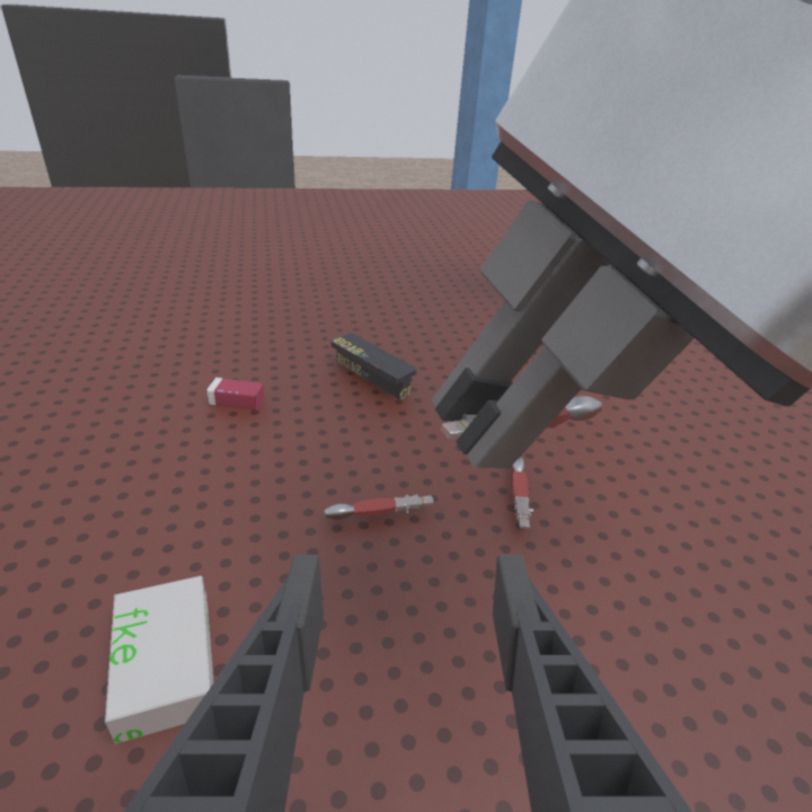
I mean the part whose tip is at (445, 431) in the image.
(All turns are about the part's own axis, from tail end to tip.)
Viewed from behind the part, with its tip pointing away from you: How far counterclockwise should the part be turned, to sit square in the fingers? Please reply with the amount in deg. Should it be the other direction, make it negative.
12

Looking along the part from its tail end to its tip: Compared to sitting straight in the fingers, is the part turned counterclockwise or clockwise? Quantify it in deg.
Clockwise, 12 degrees

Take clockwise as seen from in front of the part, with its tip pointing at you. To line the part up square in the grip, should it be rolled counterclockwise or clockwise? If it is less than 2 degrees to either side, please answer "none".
Clockwise
